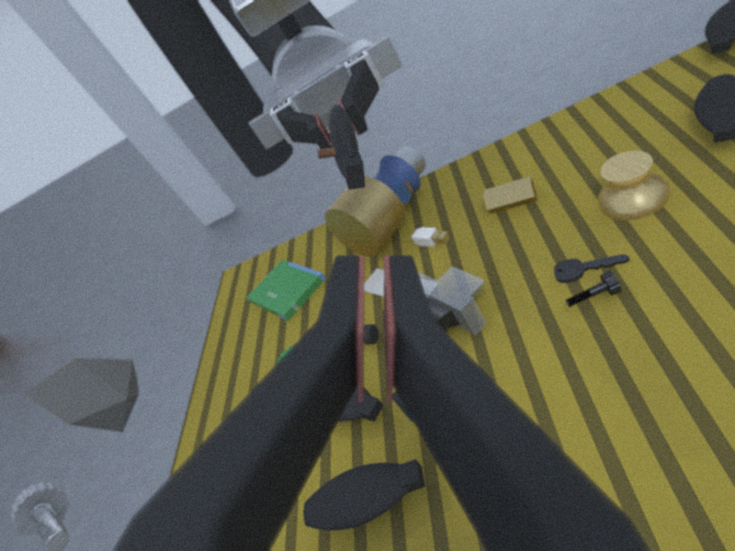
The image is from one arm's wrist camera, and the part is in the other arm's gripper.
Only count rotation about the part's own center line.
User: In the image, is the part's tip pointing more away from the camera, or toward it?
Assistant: toward
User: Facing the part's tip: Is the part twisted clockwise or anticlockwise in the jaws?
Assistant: clockwise
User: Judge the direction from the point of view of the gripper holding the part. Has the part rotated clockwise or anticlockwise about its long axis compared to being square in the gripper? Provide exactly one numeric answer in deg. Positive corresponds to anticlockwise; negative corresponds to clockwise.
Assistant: 24
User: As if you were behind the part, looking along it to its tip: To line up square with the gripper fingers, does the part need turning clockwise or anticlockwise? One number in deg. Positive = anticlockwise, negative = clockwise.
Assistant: -24
